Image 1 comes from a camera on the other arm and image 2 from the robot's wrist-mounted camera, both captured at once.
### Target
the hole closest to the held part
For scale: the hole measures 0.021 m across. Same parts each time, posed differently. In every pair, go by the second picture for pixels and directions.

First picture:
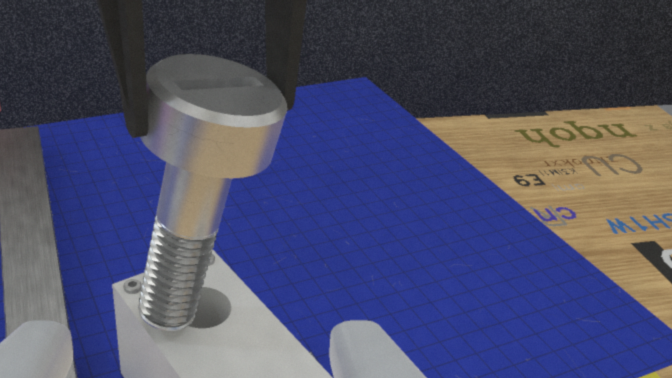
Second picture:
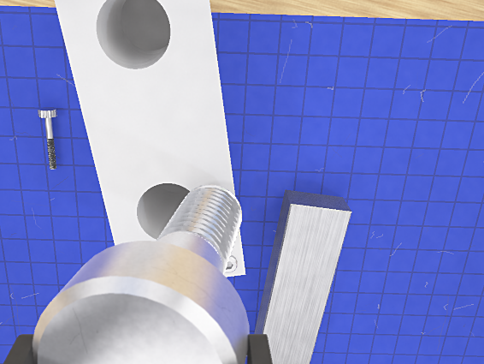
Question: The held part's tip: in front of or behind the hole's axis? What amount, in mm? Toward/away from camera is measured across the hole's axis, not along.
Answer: 3.3 mm in front
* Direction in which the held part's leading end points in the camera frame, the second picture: [0.18, -0.38, 0.91]

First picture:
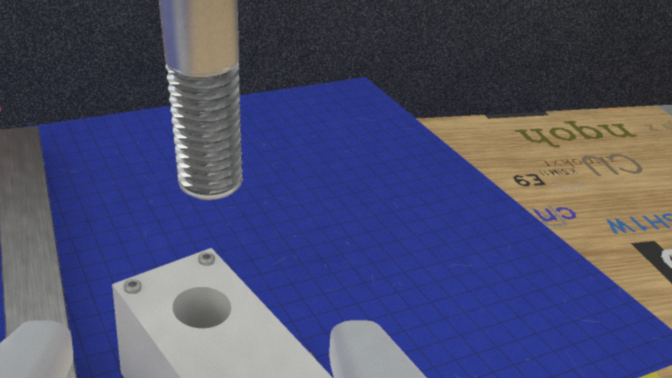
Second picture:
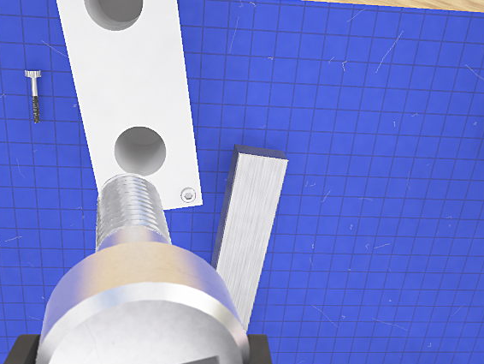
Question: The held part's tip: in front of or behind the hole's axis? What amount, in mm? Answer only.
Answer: 0.7 mm behind
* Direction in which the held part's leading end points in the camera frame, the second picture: [-0.17, -0.43, 0.89]

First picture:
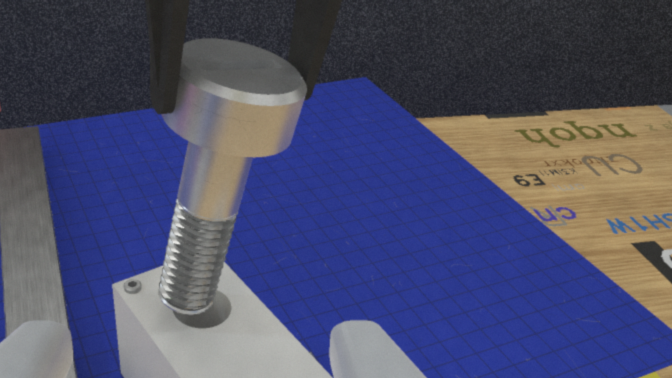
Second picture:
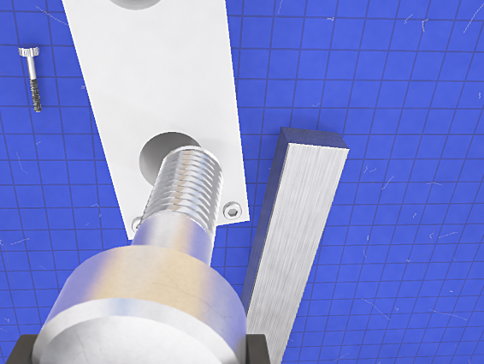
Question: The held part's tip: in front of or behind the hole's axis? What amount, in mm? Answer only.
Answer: 0.9 mm behind
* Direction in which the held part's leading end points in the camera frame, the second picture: [0.10, -0.54, 0.83]

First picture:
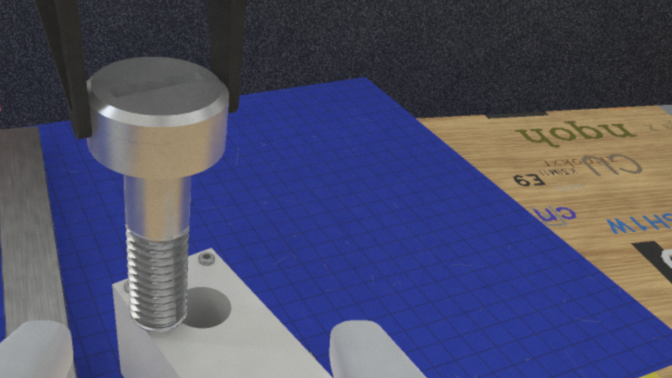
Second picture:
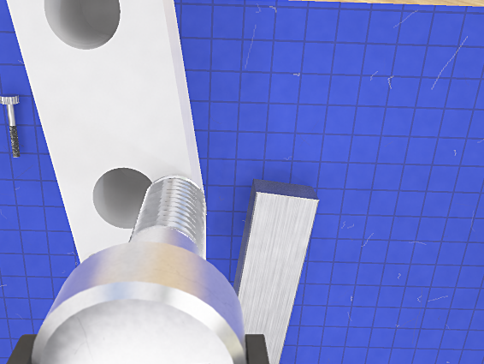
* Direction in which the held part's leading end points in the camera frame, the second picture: [0.02, -0.42, 0.91]

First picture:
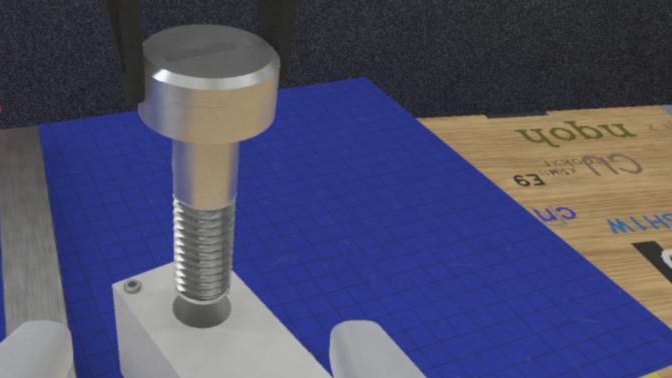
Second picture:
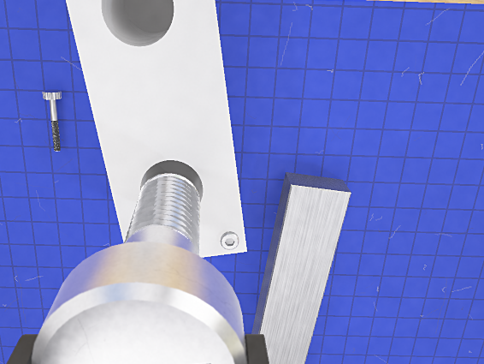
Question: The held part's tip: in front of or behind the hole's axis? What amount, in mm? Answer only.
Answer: 0.0 mm
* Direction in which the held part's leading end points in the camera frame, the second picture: [0.00, -0.43, 0.90]
